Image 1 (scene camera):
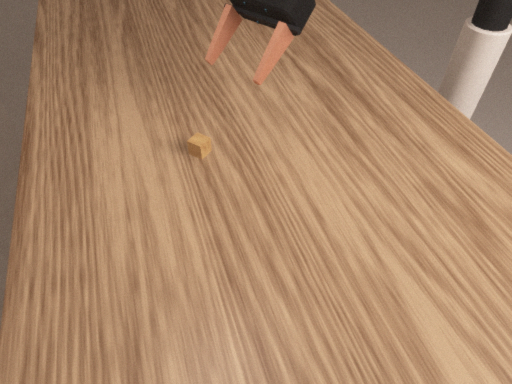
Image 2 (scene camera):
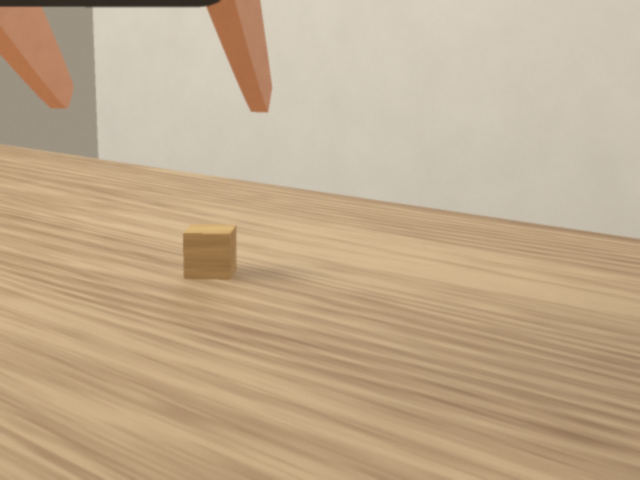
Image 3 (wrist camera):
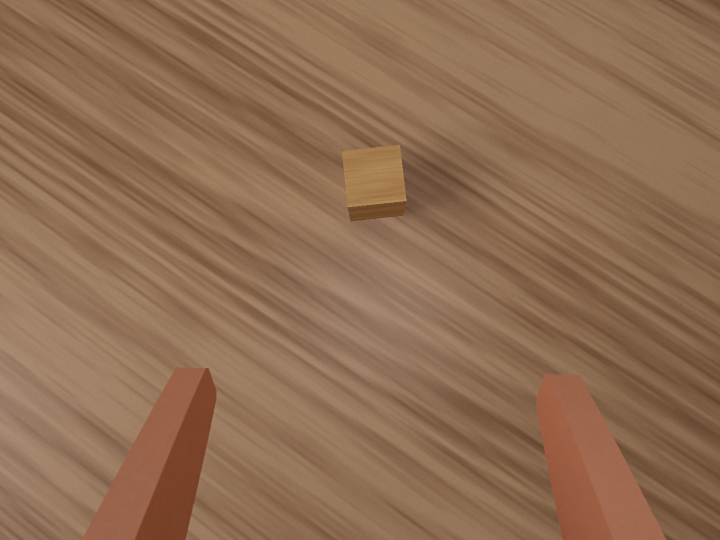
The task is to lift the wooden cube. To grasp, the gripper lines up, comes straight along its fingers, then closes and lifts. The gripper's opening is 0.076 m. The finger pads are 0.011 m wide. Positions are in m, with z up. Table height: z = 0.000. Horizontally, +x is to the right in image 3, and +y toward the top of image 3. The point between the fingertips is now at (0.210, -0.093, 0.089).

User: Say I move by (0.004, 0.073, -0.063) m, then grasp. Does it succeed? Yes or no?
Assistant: No

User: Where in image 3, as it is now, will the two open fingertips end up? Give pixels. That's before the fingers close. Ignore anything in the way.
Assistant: (282, 169) and (485, 170)

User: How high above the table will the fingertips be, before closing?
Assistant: 0.026 m

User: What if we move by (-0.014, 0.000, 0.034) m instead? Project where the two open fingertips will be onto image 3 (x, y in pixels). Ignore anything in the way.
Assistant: (61, 394) and (519, 403)

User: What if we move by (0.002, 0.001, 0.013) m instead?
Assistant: (200, 381) and (569, 388)

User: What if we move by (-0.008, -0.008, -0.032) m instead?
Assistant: (220, 400) and (478, 406)
